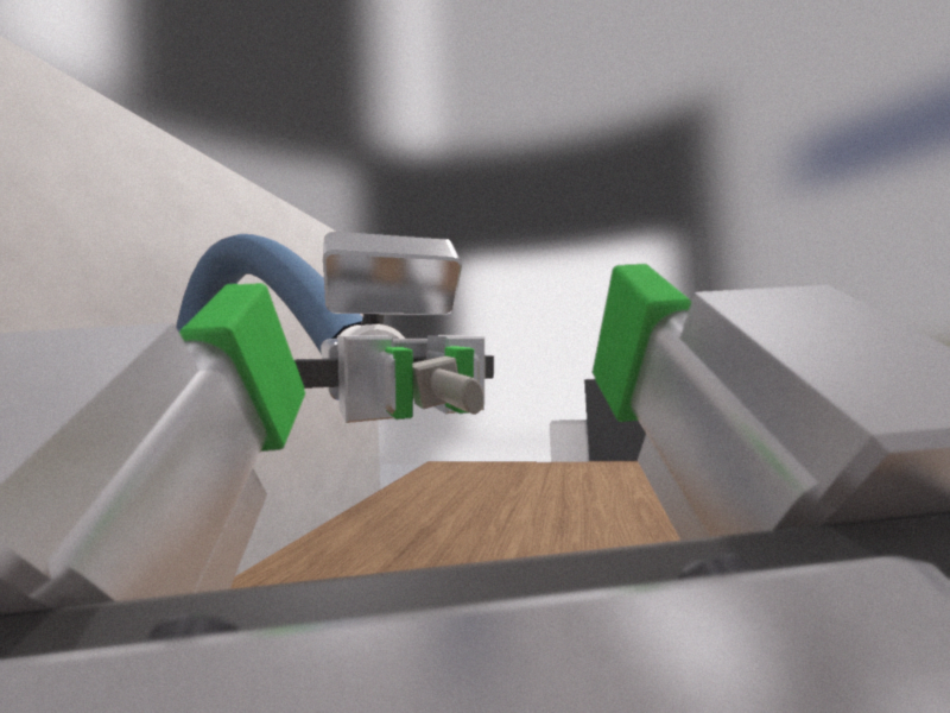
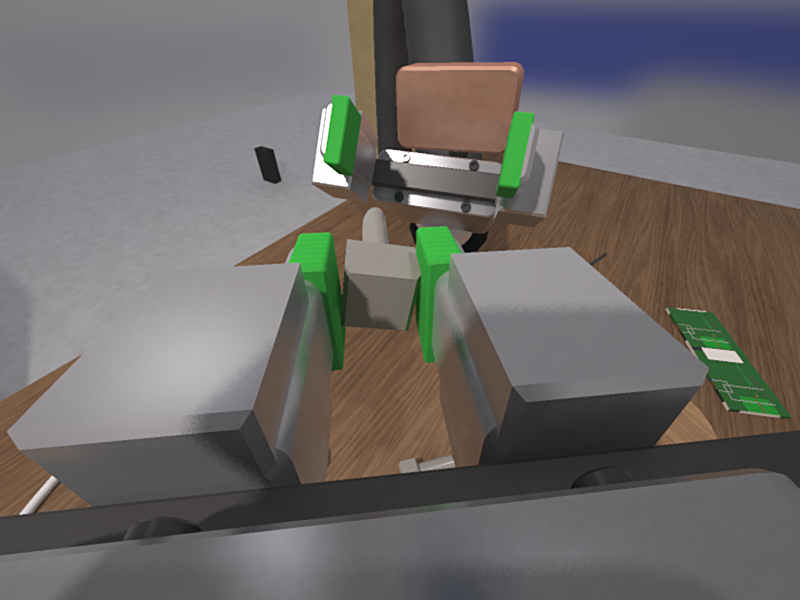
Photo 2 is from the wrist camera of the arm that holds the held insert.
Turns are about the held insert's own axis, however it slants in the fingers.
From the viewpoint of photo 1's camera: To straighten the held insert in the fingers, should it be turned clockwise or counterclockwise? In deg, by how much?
clockwise, 11°
